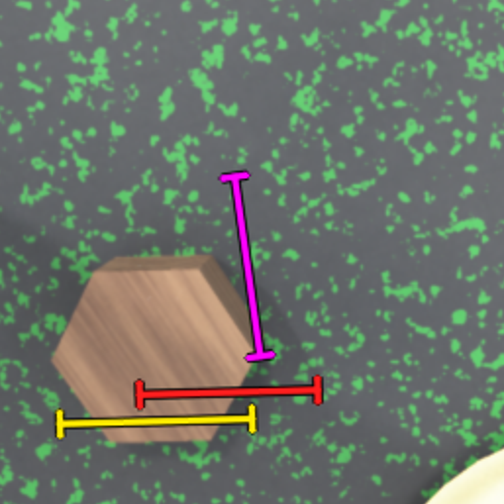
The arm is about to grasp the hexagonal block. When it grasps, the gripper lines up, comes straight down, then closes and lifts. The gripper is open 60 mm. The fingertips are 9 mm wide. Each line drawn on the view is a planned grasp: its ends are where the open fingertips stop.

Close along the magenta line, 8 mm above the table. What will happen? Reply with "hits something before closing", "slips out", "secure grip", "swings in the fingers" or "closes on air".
hits something before closing
